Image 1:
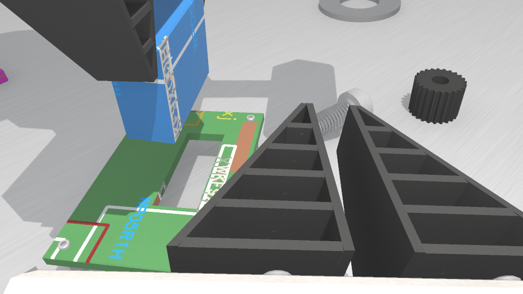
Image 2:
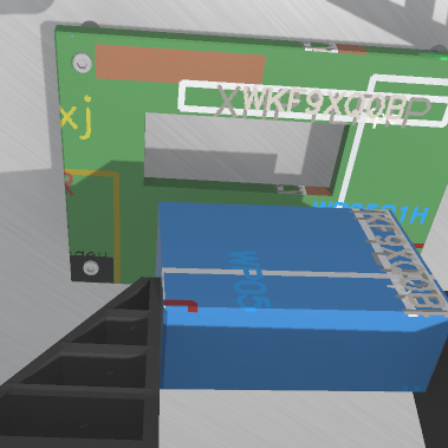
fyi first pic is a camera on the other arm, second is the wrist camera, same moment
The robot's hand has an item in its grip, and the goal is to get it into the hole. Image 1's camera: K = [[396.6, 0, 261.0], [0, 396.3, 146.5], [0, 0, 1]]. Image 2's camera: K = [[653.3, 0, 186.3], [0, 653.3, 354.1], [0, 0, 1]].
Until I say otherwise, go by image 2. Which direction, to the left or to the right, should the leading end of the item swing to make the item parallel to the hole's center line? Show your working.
Leading end at (269, 242)
30 mm back along its center line: (299, 337)
If it were straight, that would be at (289, 350)
The difference has a component of 11.9 px to the right
At about 6.4 px/mm, that's 11.9 / 6.4 = 1.9 mm
Its tail end leans asin(1.9 / 30) = 4° that way, so its leading end points to the left
Final answer: right
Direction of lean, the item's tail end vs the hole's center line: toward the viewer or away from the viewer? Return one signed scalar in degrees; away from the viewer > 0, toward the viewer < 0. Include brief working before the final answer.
Leading end at (269, 242)
30 mm back along its center line: (299, 337)
If it were straight, that would be at (289, 350)
The difference has a component of 10.2 px toward the viewer
At about 4.53 px/mm, that's 10.2 / 4.53 = 2.3 mm
Its tail end leans asin(2.3 / 30) = 4° that way, so its leading end points away from the viewer
Final answer: -4
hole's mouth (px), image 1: (191, 166)
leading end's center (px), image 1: (172, 102)
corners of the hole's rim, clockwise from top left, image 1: (187, 132), (224, 134), (197, 208), (152, 205)
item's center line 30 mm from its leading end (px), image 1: (159, 24)
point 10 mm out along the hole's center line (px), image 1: (187, 148)
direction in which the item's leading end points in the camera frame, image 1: [-0.02, 0.74, 0.68]
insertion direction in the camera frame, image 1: [0.06, 0.77, 0.64]
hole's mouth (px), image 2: (243, 156)
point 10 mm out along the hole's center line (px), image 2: (246, 178)
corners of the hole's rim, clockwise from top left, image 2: (145, 112), (350, 124), (332, 196), (143, 185)
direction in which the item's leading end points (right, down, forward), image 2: [-0.06, -0.63, 0.77]
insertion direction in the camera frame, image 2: [-0.01, -0.70, 0.72]
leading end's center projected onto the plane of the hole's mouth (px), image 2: (254, 157)
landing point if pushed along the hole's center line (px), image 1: (189, 170)
